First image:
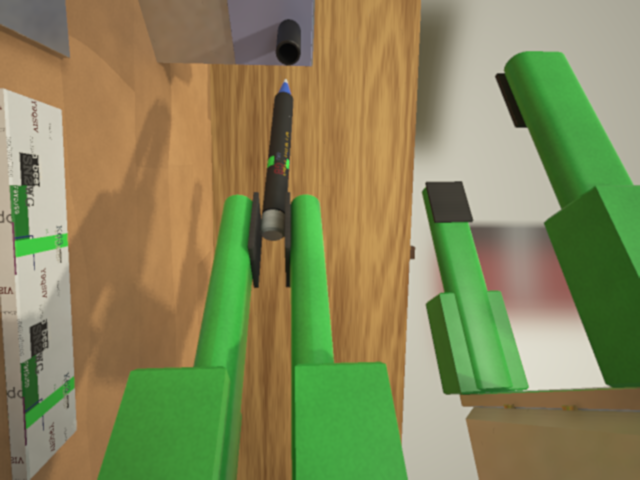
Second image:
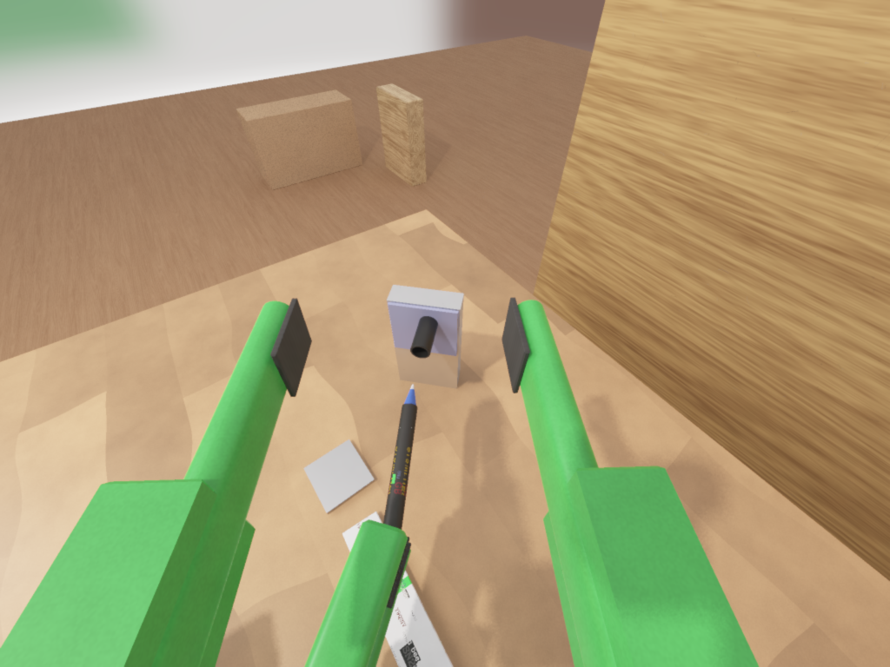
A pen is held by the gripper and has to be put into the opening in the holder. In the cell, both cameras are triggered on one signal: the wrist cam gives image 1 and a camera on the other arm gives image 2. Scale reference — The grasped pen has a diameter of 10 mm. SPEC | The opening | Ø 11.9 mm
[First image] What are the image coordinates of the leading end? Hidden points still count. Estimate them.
(285, 79)
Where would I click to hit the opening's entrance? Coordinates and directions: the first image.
(288, 53)
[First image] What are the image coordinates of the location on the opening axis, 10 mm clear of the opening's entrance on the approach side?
(287, 61)
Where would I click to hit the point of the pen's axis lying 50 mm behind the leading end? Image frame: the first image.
(279, 147)
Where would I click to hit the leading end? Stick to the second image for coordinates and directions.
(413, 384)
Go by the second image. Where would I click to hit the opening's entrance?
(420, 352)
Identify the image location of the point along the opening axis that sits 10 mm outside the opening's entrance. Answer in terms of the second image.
(416, 363)
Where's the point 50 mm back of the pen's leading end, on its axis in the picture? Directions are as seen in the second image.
(402, 459)
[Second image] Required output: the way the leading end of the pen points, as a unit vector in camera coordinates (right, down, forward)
[0.07, -0.77, 0.63]
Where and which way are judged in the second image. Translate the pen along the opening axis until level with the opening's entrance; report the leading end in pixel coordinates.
(422, 353)
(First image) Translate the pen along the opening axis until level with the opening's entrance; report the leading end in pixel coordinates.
(287, 55)
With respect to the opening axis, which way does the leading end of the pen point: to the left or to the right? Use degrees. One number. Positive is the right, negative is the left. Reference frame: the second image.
-7
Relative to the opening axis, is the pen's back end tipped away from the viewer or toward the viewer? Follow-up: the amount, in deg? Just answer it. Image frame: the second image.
0 degrees
